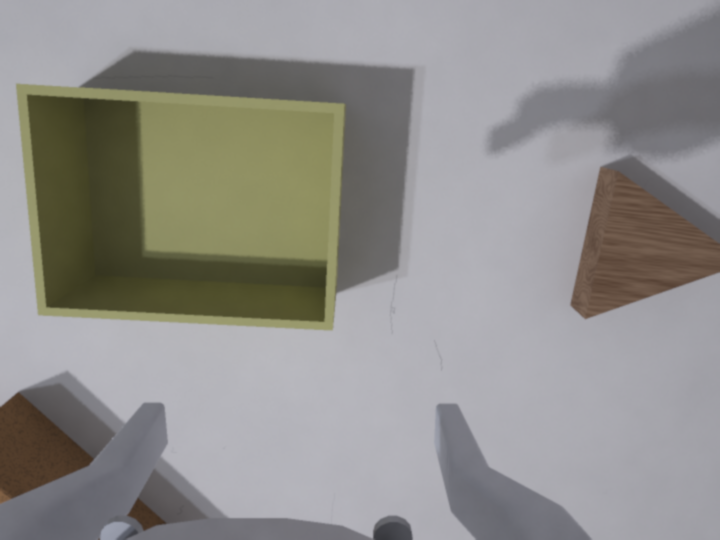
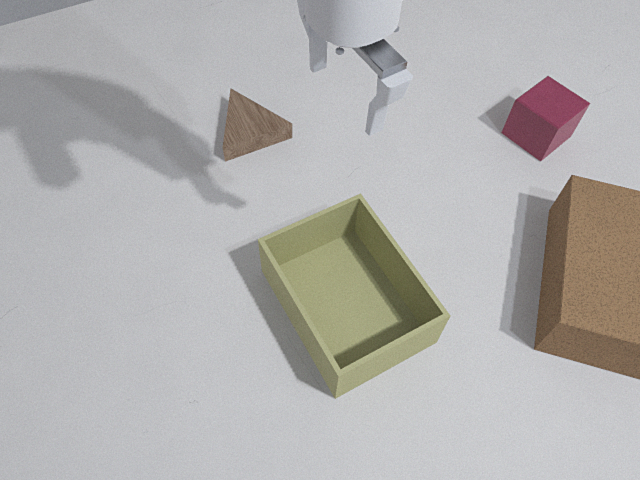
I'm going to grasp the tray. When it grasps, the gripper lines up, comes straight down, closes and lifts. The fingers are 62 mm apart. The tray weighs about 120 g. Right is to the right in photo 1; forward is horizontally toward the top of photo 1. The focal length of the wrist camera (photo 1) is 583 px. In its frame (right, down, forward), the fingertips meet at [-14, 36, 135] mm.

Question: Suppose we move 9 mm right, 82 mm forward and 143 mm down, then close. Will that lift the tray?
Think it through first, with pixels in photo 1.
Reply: Open fingertips: [272, 78] and [417, 80]
Their height above the table: 40 mm
Way in: clear.
Between the pads: nothing. They close 3 mm to the side of it.
Answer: No
